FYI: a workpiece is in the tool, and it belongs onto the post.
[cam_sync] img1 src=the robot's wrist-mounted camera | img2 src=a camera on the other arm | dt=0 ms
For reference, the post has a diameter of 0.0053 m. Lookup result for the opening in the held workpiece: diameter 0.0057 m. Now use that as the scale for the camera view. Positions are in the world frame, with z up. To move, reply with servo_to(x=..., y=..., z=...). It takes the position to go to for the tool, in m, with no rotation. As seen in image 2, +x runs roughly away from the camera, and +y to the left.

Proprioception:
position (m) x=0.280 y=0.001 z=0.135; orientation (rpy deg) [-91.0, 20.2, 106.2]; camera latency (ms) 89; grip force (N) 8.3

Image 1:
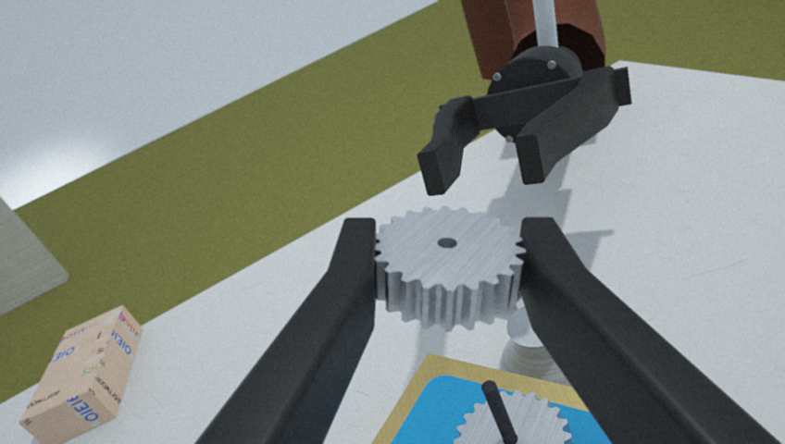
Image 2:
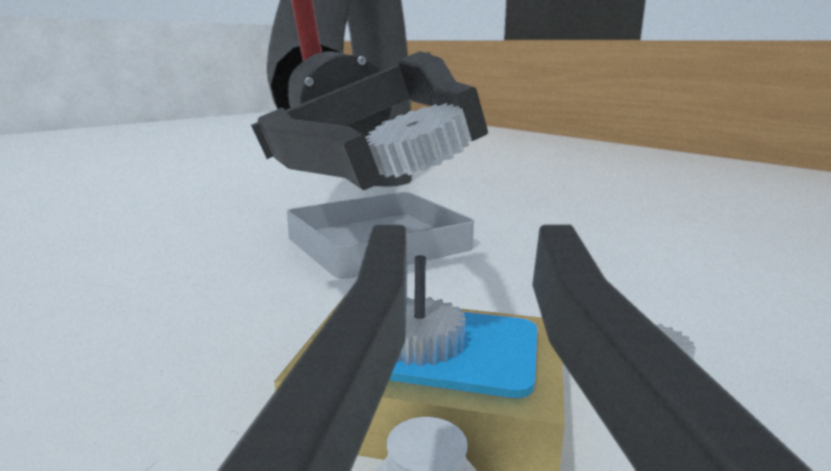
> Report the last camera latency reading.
89 ms
